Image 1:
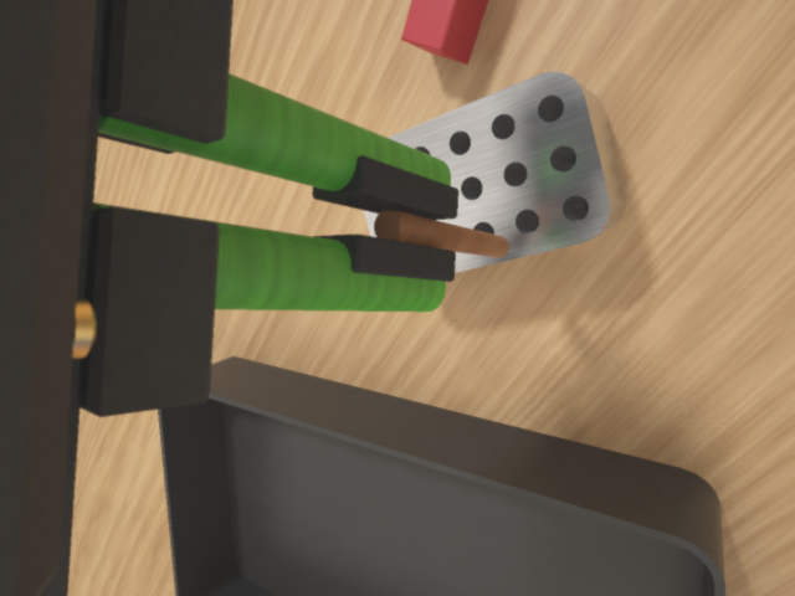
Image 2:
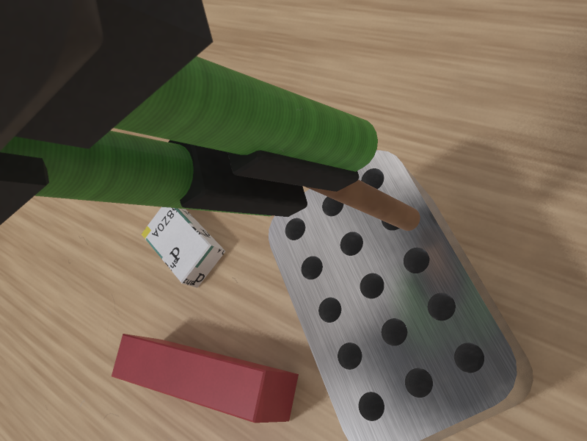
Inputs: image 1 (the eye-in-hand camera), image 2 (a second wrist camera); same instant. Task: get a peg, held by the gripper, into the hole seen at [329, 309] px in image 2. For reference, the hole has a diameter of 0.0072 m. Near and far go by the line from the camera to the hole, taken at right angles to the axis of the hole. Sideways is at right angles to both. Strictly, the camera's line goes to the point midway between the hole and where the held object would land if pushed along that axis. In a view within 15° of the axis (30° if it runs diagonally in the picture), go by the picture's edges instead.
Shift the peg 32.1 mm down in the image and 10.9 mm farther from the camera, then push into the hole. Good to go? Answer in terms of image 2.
Not yet. Swing the peg's rear end 8° up in the image and 7° closer to the camera, pivoting on its tip. Then make that move, and push it straight in.
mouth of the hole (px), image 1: [460, 143]
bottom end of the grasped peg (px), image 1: [499, 246]
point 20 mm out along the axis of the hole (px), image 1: [430, 138]
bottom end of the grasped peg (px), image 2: [409, 219]
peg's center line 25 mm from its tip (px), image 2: [357, 194]
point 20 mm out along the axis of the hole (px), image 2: [296, 298]
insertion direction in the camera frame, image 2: [0.48, 0.29, 0.83]
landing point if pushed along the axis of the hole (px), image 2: [419, 229]
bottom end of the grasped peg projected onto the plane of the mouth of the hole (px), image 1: [509, 243]
